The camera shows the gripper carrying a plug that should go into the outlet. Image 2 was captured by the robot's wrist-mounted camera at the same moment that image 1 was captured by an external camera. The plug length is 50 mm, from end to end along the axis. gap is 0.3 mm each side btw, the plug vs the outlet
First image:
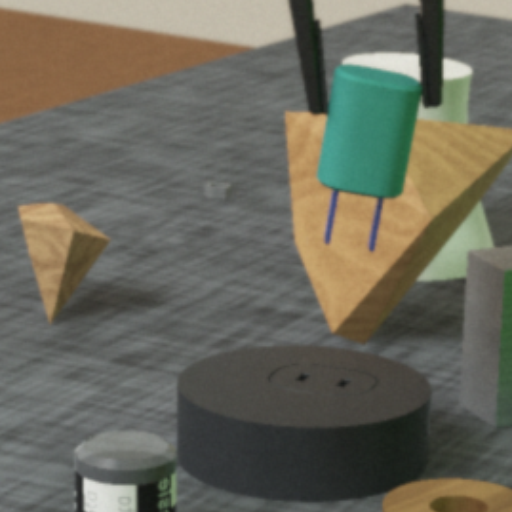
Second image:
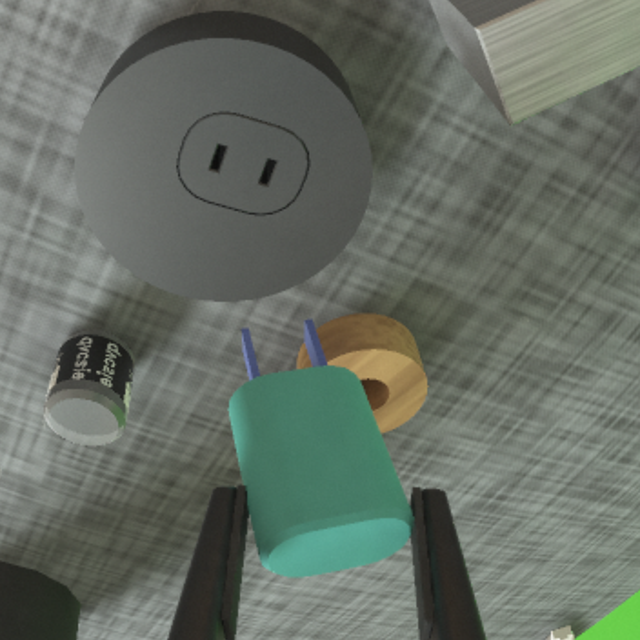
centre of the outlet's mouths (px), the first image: x=323, y=379
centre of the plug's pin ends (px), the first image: x=348, y=244
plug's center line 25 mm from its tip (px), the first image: x=363, y=161
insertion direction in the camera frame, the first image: [-0.09, 0.93, 0.35]
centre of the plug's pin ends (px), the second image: x=276, y=334
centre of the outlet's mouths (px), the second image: x=243, y=165
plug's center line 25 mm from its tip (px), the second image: x=303, y=428
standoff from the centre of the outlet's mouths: 46.0 mm
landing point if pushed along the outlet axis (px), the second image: x=268, y=214
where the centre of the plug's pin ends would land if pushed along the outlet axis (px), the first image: x=344, y=396

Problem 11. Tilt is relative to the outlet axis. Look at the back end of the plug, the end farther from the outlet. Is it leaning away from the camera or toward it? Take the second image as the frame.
Away

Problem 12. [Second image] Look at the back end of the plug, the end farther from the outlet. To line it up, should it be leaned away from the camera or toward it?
Toward it

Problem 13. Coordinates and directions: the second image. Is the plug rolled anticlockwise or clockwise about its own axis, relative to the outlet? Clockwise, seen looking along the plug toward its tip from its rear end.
anticlockwise

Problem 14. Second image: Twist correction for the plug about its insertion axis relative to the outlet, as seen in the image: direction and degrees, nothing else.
clockwise 20.5°

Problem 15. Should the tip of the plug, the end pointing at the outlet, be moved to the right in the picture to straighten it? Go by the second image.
Yes

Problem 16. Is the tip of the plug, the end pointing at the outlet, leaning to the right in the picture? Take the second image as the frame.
No

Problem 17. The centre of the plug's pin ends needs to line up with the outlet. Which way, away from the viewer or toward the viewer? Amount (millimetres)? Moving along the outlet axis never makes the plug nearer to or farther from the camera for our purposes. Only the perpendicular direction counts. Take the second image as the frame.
14.2 mm toward

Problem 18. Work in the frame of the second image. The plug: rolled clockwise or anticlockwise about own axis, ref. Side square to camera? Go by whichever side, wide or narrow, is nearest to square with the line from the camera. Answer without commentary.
clockwise

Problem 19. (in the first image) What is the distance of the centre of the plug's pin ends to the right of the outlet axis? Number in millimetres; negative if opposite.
6.2

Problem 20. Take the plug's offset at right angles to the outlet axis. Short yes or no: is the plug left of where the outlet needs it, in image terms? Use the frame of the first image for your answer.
No
